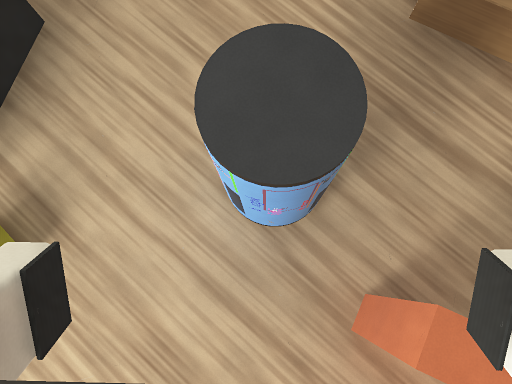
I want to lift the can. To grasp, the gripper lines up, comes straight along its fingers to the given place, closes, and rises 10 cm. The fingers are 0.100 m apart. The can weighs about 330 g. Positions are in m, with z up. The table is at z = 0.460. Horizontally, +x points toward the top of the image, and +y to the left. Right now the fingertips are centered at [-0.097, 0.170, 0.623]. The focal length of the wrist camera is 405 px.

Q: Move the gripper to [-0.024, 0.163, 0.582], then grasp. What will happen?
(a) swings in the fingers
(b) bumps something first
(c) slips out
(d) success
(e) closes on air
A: d

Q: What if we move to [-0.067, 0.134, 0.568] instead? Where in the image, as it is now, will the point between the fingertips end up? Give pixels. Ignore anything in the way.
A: [358, 207]

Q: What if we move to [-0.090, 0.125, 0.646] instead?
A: [501, 250]

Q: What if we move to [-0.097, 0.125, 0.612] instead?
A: [433, 285]

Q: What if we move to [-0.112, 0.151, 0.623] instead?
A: [349, 352]

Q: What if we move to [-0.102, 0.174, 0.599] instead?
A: [254, 301]

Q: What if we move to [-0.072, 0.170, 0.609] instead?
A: [266, 196]

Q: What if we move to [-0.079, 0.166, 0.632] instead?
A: [285, 209]

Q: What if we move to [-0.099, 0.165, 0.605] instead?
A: [286, 292]
